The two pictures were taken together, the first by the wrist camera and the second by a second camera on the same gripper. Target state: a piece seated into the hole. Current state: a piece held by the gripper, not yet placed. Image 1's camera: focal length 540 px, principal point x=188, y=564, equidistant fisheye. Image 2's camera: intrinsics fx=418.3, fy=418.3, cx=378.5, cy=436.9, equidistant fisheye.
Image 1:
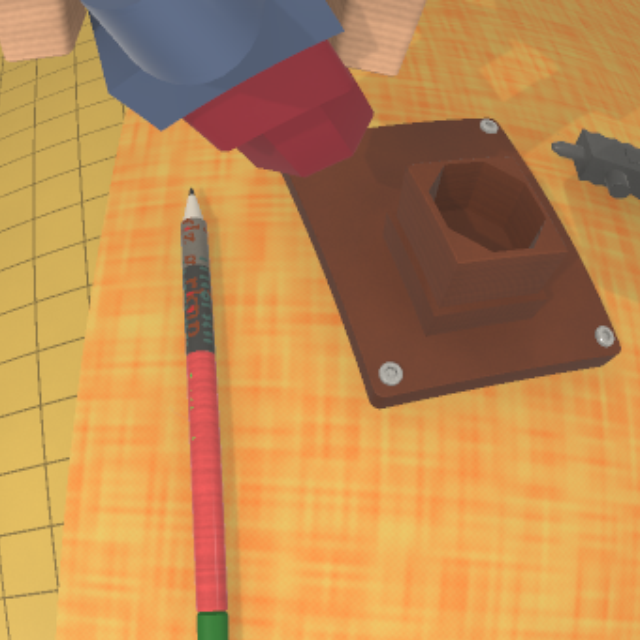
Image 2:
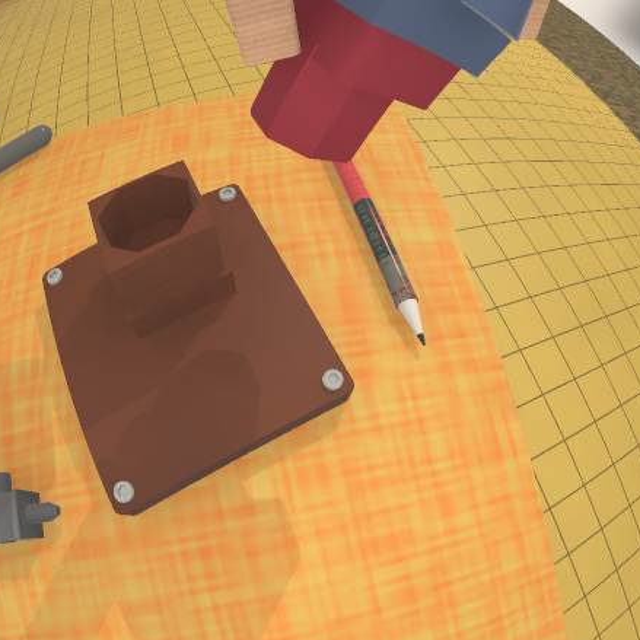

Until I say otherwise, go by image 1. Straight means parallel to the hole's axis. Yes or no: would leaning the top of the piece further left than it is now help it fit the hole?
no

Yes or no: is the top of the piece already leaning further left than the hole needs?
yes

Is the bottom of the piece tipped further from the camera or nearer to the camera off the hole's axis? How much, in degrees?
13° further

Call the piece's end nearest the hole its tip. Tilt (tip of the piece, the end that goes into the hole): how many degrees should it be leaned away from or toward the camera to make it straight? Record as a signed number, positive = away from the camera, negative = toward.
-13°
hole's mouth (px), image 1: x=488, y=203
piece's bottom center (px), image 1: x=308, y=125
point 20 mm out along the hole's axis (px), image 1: x=512, y=146
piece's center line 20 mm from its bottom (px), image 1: x=257, y=64
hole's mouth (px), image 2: x=146, y=209
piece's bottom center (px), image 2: x=304, y=131
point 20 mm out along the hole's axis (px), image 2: x=127, y=154
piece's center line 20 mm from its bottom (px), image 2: x=348, y=61
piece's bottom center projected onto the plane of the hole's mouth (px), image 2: x=299, y=187
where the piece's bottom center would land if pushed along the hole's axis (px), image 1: x=311, y=185
